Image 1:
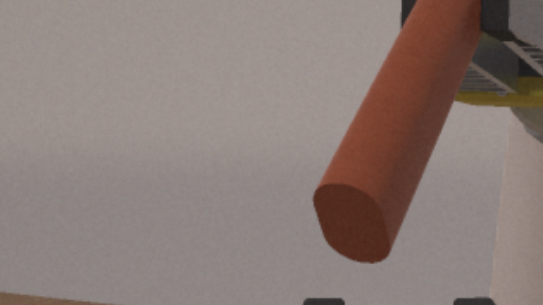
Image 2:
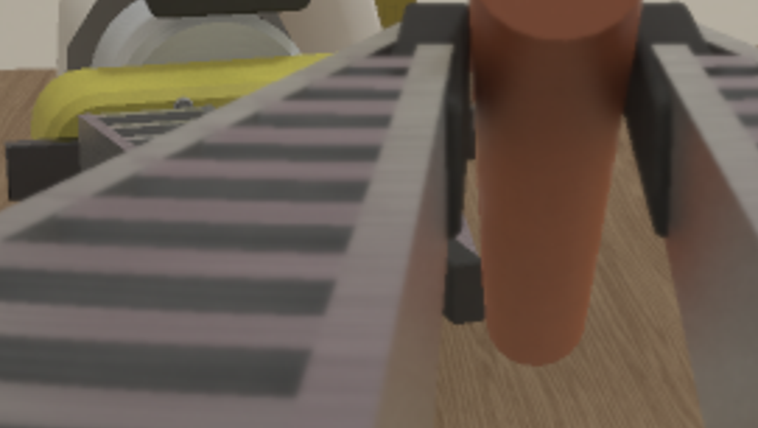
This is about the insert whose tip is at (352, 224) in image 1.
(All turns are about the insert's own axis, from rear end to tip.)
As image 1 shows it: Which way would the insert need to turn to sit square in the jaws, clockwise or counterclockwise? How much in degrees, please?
Counterclockwise, 5 degrees
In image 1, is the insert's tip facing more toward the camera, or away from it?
Toward
